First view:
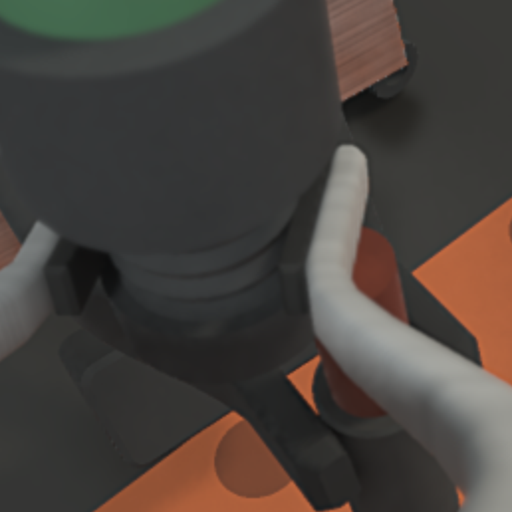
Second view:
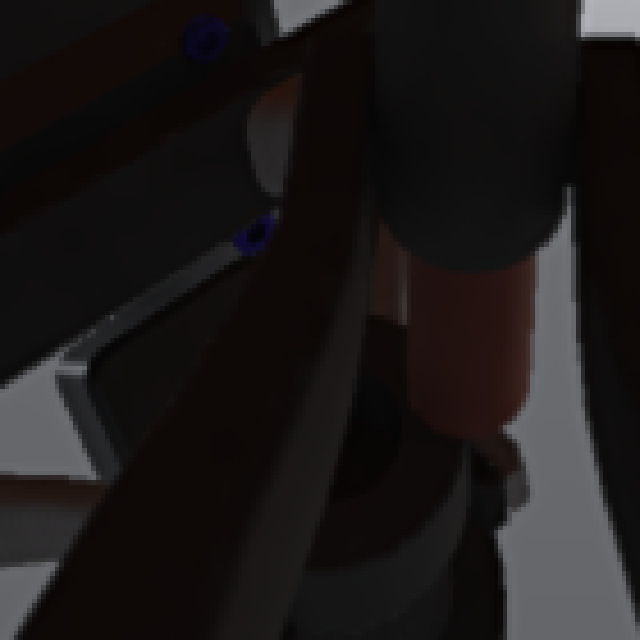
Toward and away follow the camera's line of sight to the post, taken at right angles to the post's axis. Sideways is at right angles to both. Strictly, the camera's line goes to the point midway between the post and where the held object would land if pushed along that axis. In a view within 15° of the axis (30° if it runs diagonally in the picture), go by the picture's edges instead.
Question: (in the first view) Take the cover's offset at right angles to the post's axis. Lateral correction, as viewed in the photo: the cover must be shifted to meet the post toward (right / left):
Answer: Right
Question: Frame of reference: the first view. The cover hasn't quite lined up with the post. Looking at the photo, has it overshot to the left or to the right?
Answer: It has overshot to the left.
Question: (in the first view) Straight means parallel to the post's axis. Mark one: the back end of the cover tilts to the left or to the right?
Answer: right
